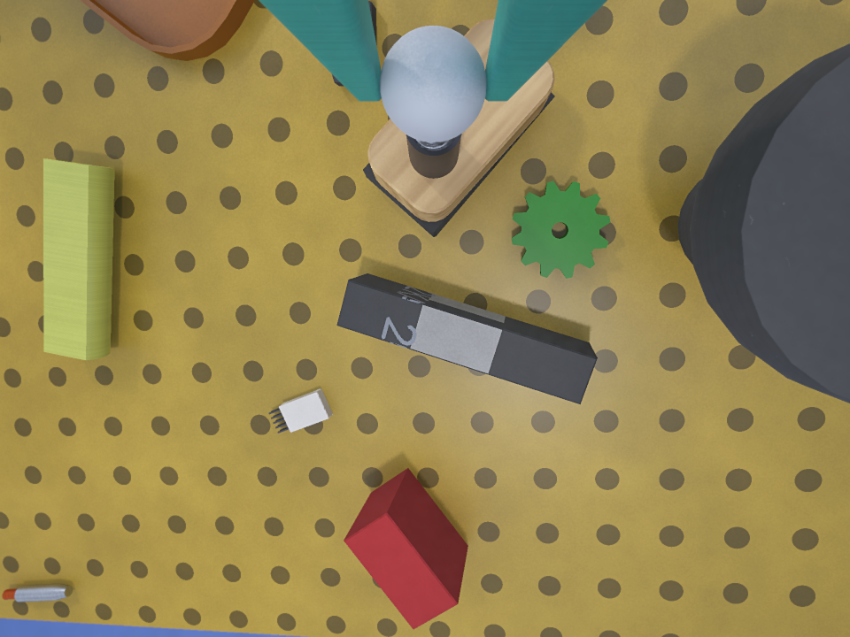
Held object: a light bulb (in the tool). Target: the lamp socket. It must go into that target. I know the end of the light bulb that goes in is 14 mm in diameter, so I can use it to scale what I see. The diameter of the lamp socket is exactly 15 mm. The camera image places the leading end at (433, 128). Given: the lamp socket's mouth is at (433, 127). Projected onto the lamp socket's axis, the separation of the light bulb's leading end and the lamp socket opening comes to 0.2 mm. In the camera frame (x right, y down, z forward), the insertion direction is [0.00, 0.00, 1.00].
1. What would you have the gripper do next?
It's lined up and straight, so push it straight in.
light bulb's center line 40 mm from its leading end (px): (433, 70)
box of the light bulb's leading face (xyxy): [412, 107, 454, 149]
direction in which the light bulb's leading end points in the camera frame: [0.00, 0.00, 1.00]
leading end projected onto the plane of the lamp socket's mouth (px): (433, 128)
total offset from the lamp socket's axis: 0.4 mm
